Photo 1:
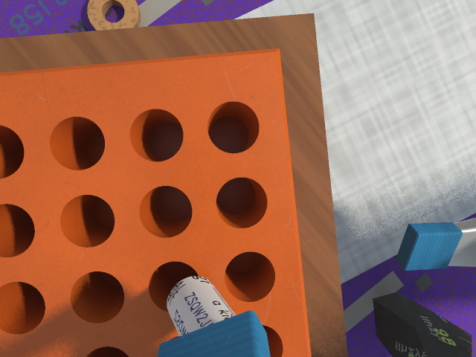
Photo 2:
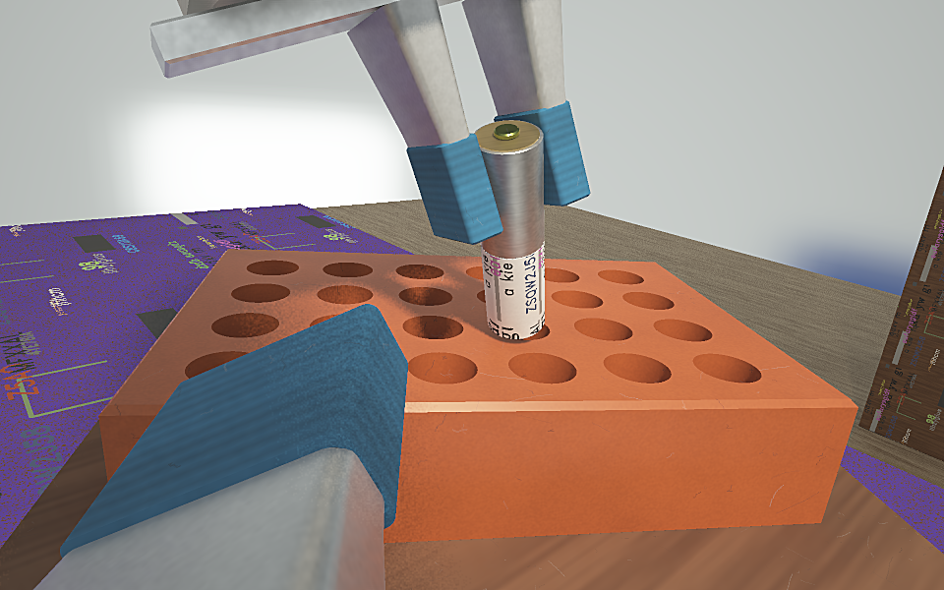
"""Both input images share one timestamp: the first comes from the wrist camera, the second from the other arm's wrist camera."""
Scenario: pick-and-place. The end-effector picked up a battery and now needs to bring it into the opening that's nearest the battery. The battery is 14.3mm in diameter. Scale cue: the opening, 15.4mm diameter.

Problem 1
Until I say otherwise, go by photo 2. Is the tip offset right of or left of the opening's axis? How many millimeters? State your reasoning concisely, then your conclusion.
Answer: Tip at (516, 320), opening at (520, 328)
Gap along the axis ≈ 4.1 mm
Pushed straight in, it lands at (514, 335)
Its miss has a component of 4.9 px left
Scale that way ≈ 3.94 px/mm
Offset = 4.9 / 3.94 = 1.2 mm
Final answer: Left, 1.2 mm
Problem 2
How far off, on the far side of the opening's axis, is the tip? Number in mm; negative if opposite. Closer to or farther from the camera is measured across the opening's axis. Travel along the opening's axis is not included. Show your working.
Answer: Photo 2: tip at (516, 320), opening at (520, 328)
Photo 1: tip at (191, 298), opening at (174, 287)
Let g be the gap along the axis, d the offset away from photo 2's camera, and s the offset to the right in photo 2
s ≈ -1.2 mm
In photo 2 it looks 1.8 mm out along the axis: 0.93 g + 0.38 d = 1.8
In photo 1 it looks 5.4 mm across the axis (right is positive): -0.99 d - 0.15 s = 5.4
Solving: g = 4.1 mm, d = -5.3 mm
Final answer: -5.3
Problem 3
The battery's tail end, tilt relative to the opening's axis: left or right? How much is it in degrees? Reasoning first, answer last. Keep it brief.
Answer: Tip at (516, 320)
50 mm back along its center line: (506, 135)
If it were straight, that would be at (538, 111)
The difference has a component of 27.0 px left
At about 4.79 px/mm, that's 27.0 / 4.79 = 5.6 mm
Its tail end leans asin(5.6 / 50) = 6° that way, so its tip points right
Final answer: Left, 6 degrees
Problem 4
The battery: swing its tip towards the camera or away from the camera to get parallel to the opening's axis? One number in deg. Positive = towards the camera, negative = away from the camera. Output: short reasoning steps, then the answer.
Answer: If it were straight, the battery would be seen about 68° from end-on
It's seen about 47° from end-on
Its tail end leans 68 - 47 = 21° towards the camera, so its tip points away from the camera
Final answer: 21
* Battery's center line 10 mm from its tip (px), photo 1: (202, 317)
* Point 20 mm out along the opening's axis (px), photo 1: (166, 315)
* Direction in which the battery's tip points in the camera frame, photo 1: [-0.42, -0.20, 0.89]
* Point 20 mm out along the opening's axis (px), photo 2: (528, 253)
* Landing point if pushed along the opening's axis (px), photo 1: (192, 293)
